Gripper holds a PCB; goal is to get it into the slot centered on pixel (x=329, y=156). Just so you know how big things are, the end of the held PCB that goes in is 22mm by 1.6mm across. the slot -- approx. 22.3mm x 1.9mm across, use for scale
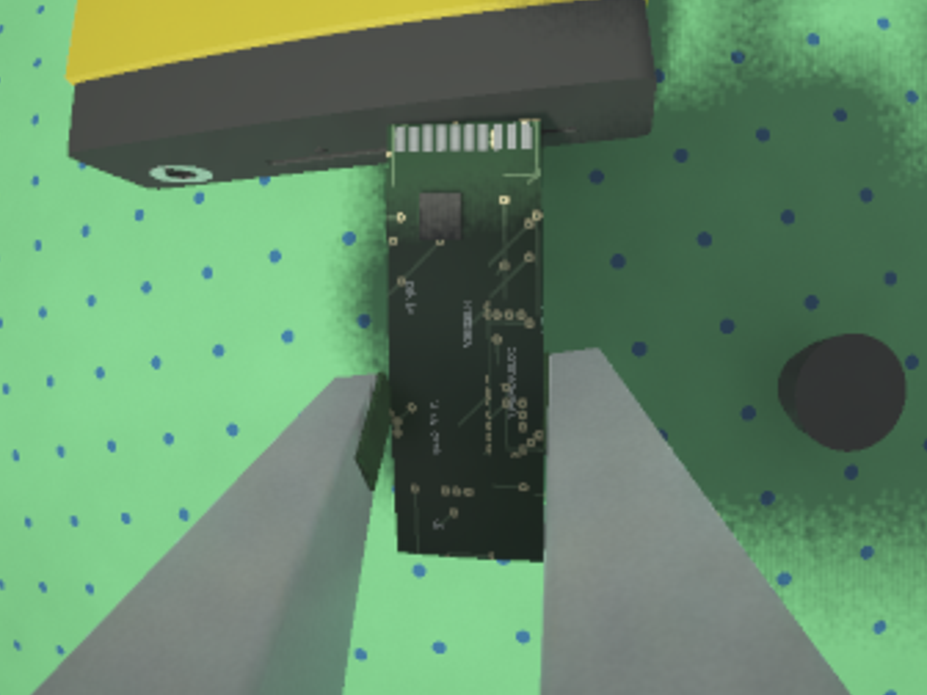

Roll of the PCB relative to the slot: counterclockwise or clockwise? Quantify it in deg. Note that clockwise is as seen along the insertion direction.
0 deg
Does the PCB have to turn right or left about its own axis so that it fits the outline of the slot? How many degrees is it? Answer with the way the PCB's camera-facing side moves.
0 deg
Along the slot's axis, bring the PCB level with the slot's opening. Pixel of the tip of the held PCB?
[463, 115]
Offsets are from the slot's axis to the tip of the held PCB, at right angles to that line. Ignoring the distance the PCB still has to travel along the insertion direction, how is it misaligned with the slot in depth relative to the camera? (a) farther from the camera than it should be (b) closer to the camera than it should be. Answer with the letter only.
b
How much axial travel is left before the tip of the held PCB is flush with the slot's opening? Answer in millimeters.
1.1 mm
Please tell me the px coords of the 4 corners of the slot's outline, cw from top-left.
[266, 162], [392, 147], [395, 150], [271, 164]
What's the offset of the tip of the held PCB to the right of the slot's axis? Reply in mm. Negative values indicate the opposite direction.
+20.5
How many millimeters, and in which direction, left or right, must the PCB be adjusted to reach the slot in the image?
20.5 mm, left
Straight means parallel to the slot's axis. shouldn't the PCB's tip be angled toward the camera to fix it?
no
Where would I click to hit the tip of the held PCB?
[463, 122]
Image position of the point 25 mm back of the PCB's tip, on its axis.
[464, 300]
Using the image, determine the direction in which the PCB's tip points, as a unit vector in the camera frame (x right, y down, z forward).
[-0.01, -1.00, 0.07]
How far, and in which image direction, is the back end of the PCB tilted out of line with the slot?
2° to the left
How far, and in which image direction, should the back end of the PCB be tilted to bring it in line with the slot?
2° to the right
